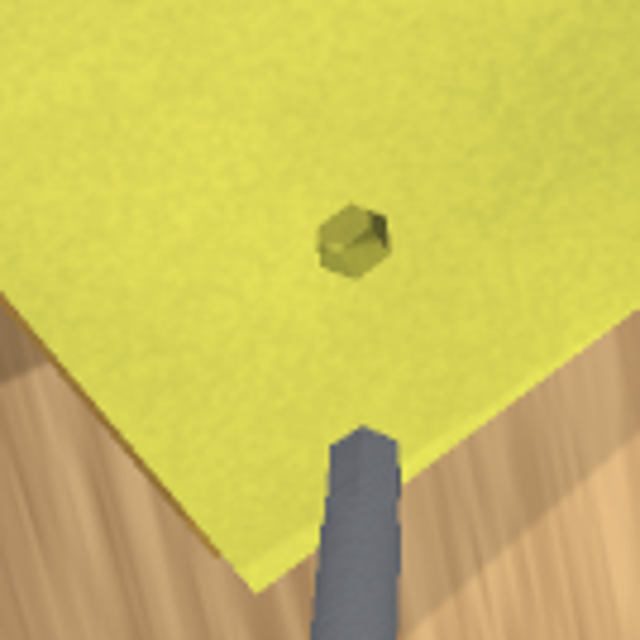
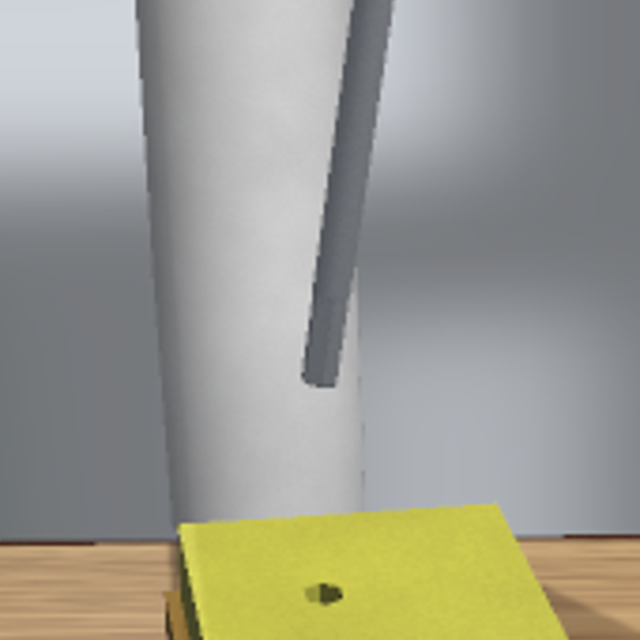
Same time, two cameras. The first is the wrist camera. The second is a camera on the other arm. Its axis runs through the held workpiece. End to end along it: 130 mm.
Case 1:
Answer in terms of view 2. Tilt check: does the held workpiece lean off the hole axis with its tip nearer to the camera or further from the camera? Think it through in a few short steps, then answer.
If it were straight, the held workpiece would be seen about 64° from end-on
It's seen about 78° from end-on
Its back end leans 78 - 64 = 14° further from the camera, so its tip points nearer to the camera
Answer: nearer
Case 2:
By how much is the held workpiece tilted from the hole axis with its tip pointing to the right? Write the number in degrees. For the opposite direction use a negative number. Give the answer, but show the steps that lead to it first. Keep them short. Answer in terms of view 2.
Tip at [318, 384]
30 mm back along its center line: [358, 103]
If it were straight, that would be at [323, 112]
The difference has a component of 35.8 px to the right
At about 9.67 px/mm, that's 35.8 / 9.67 = 3.7 mm
Its back end leans asin(3.7 / 30) = 7° that way, so its tip points to the left
Answer: -7
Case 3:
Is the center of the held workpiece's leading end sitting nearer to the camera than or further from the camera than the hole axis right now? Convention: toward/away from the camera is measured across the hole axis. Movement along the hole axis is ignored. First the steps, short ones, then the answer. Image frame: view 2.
View 2: tip at [318, 384], hole at [323, 593]
View 1: tip at [365, 459], hole at [353, 242]
Let g be the gap along the axis, d the offset away from view 2's camera, and s the offset to the right in view 2
s ≈ -1.0 mm
In view 2 it looks 23.6 mm out along the axis: 0.84 g + 0.54 d = 23.6
In view 1 it looks -6.0 mm across the axis (right is positive): -0.99 d + 0.13 s = -6.0
Solving: g = 24.3 mm, d = 5.9 mm
Answer: further
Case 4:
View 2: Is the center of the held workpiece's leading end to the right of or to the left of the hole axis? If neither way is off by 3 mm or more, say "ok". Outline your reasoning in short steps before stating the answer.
Tip at [318, 384], hole at [323, 593]
Gap along the axis ≈ 24.3 mm
Pushed straight in, it lands at [315, 567]
Its miss has a component of 8.6 px to the left
Scale that way ≈ 8.28 px/mm
Offset = 8.6 / 8.28 = 1.0 mm
Answer: ok
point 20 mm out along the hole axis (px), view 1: [435, 364]
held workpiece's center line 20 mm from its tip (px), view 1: [355, 615]
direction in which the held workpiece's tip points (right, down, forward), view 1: [0.09, -0.41, 0.91]
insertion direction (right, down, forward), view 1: [-0.16, -0.42, 0.89]
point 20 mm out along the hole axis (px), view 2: [326, 443]
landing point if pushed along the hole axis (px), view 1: [273, 301]
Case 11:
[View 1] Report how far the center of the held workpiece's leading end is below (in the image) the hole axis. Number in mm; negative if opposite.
3.5
